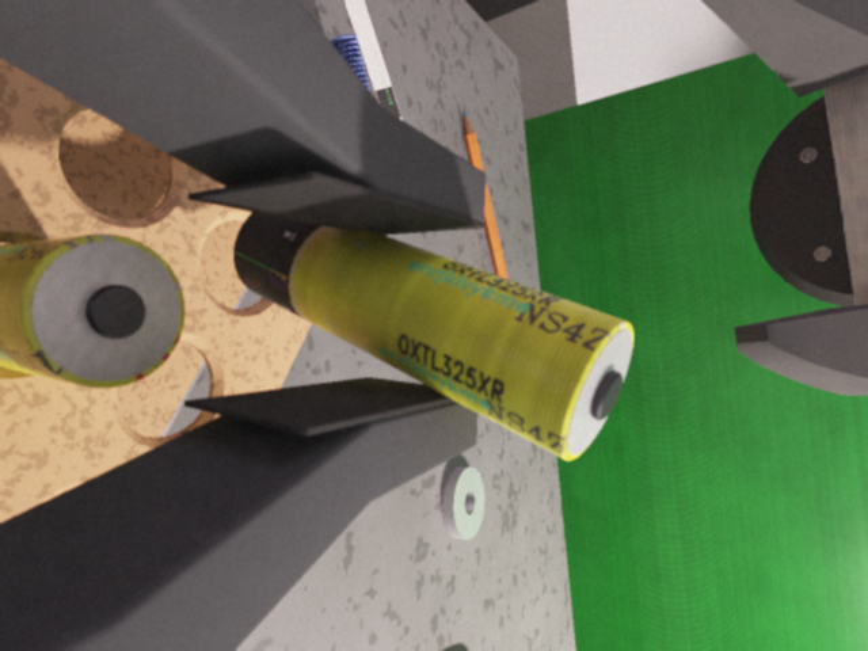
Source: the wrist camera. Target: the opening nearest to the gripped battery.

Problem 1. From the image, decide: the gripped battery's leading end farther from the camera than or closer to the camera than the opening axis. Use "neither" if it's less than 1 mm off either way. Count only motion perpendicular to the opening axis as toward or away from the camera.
closer
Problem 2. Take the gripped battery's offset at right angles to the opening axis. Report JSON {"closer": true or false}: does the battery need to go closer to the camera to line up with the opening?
{"closer": false}
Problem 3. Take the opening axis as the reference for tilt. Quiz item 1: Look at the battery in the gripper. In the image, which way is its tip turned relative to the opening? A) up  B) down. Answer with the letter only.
A
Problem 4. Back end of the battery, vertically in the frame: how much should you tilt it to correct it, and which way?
17°, up
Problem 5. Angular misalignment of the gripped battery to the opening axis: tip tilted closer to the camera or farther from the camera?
farther
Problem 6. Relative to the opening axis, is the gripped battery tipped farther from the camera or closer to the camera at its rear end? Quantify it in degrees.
3° closer
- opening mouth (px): (245, 264)
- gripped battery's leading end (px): (275, 248)
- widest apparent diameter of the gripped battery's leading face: 97 px
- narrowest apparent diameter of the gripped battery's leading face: 79 px
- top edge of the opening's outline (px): (241, 219)
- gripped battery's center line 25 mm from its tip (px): (369, 290)
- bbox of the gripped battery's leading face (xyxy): [232, 200, 314, 294]
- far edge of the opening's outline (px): (280, 262)
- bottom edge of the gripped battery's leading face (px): (271, 294)
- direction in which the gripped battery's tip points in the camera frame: [-0.76, -0.35, 0.55]
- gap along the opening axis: 16.2 mm
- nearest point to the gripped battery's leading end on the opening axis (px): (296, 263)
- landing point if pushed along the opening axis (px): (224, 251)
